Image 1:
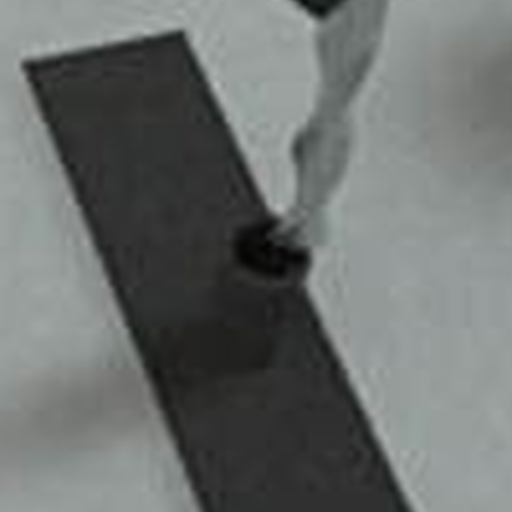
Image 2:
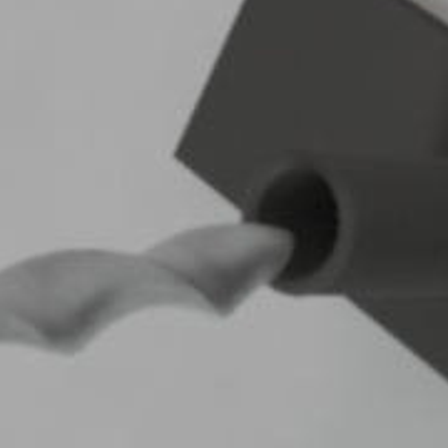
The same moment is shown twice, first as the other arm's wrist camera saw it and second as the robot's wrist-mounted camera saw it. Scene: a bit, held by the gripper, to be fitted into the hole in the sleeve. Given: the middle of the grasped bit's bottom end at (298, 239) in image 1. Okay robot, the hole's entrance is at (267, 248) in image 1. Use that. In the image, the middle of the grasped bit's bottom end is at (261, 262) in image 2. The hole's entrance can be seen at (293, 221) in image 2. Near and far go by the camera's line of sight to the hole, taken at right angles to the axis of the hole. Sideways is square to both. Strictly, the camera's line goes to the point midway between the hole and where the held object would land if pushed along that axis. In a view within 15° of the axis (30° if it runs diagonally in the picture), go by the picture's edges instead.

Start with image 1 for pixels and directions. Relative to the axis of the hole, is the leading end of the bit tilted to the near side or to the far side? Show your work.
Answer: If it were straight, the bit would be seen about 34° from end-on
It's seen about 43° from end-on
Its rear end leans 43 - 34 = 9° to the far side, so its leading end points to the near side
=> near side

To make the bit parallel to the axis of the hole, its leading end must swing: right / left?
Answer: left

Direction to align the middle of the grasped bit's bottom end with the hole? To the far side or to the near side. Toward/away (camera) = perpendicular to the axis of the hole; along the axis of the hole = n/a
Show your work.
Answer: Image 1: leading end at (298, 239), hole at (267, 248)
Image 2: leading end at (261, 262), hole at (293, 221)
Let g be the gap along the axis, d the offset away from image 1's camera, and s the offset to the right in image 1
s ≈ 3.5 mm
In image 1 it looks 2.8 mm out along the axis: 0.55 g + 0.83 d - 0.01 s = 2.8
In image 2 it looks 2.7 mm out along the axis: 0.64 g - 0.28 d + 0.72 s = 2.7
Solving: g = 1.4 mm, d = 2.5 mm
=> near side
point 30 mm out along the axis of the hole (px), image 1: (309, 131)
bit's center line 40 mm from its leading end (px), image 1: (347, 36)
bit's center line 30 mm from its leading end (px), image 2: (36, 309)
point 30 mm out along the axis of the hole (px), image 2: (35, 213)
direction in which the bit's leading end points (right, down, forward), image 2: [0.55, -0.07, 0.83]
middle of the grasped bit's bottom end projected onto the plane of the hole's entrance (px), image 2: (271, 262)
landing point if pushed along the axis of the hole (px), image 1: (296, 244)

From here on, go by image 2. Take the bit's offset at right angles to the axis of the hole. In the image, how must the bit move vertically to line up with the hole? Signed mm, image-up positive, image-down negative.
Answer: +3.6 mm

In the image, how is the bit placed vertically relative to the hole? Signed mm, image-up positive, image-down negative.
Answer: -3.6 mm
